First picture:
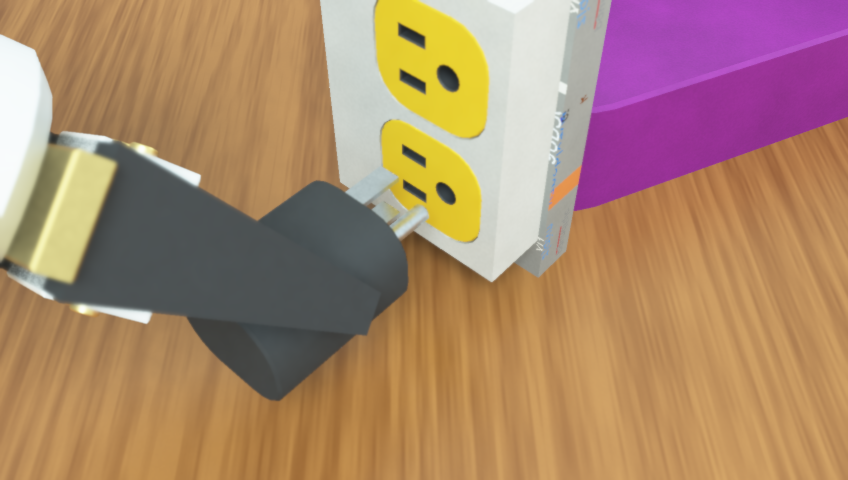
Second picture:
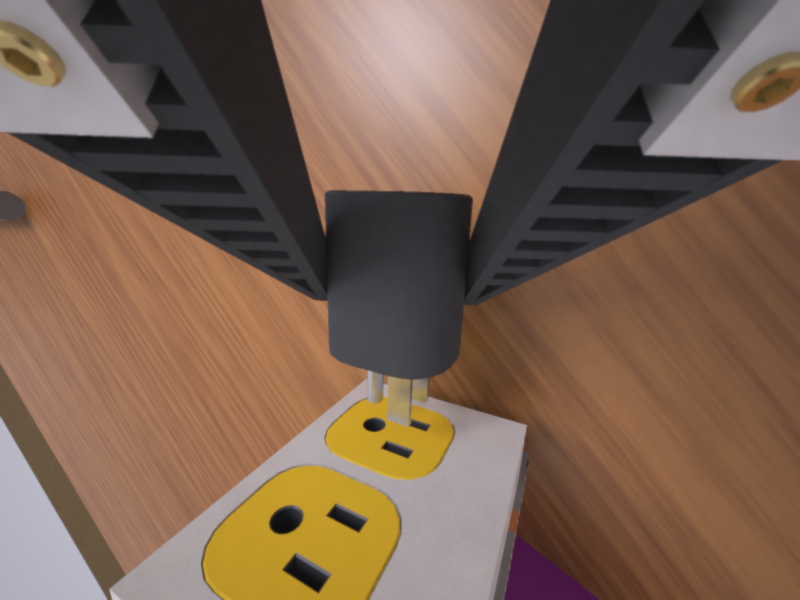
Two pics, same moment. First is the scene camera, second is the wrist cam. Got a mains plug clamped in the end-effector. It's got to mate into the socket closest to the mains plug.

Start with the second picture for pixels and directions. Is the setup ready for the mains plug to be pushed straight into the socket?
Yes. It's lined up and straight, so push it straight in.
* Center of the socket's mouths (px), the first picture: [428, 182]
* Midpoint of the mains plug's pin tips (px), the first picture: [406, 199]
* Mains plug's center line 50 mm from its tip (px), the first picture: [256, 317]
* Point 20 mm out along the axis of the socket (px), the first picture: [375, 224]
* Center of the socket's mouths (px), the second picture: [391, 430]
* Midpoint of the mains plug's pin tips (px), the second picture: [392, 405]
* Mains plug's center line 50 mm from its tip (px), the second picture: [397, 230]
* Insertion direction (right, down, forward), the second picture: [-0.03, 0.96, 0.28]
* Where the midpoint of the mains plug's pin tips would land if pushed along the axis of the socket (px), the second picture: [392, 430]
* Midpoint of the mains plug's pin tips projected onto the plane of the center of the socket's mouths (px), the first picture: [428, 182]
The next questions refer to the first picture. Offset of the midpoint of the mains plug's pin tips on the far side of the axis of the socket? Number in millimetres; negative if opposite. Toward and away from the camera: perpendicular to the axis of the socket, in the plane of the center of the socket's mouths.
+0.1
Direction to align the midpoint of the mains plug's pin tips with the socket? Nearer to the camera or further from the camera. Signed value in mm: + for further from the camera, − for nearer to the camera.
-0.1
